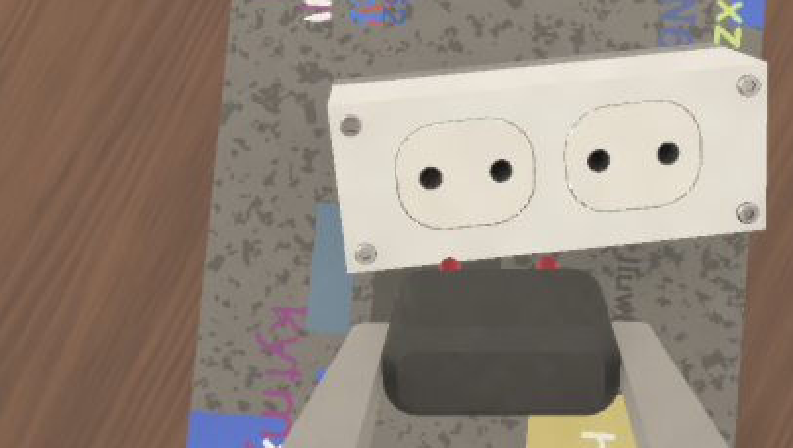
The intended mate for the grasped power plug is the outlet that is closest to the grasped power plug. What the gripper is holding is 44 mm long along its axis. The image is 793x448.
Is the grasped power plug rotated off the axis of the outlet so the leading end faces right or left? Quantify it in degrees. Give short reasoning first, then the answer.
Leading end at (498, 266)
30 mm back along its center line: (499, 336)
If it were straight, that would be at (522, 335)
The difference has a component of 22.3 px left
At about 6.11 px/mm, that's 22.3 / 6.11 = 3.6 mm
Its back end leans asin(3.6 / 30) = 7° that way, so its leading end points right
Final answer: Right, 7°

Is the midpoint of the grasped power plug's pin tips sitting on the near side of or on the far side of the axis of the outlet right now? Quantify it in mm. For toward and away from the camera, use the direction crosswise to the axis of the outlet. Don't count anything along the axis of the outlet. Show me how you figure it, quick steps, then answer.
Leading end at (498, 266), outlet at (466, 174)
Gap along the axis ≈ 65.0 mm
Pushed straight in, it lands at (466, 175)
Its miss has a component of 0.8 px to the far side
Scale that way ≈ 3.57 px/mm
Offset = 0.8 / 3.57 = 0.2 mm
Final answer: Far side, 0.2 mm

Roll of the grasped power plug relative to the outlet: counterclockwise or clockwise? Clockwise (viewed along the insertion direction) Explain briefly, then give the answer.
Across its leading end, its midline runs from (439, 267) to (557, 265)
Matched to the outlet, that would run from (439, 269) to (557, 263)
So it's rolled about 3° clockwise
Final answer: Clockwise
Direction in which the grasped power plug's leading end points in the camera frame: [0.06, -0.27, 0.96]
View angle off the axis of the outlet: 17°
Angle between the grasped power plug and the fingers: 0°
